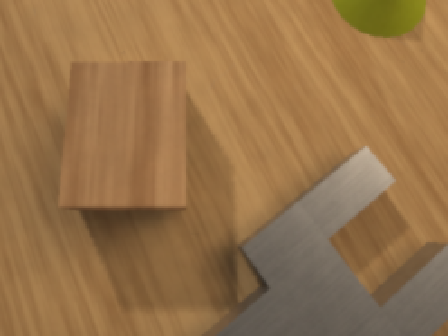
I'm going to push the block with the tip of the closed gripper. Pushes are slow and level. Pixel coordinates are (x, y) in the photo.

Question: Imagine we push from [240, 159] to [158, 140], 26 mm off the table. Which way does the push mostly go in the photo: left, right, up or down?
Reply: left

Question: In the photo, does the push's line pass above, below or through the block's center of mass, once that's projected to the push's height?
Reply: Through it

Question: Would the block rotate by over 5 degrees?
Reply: No
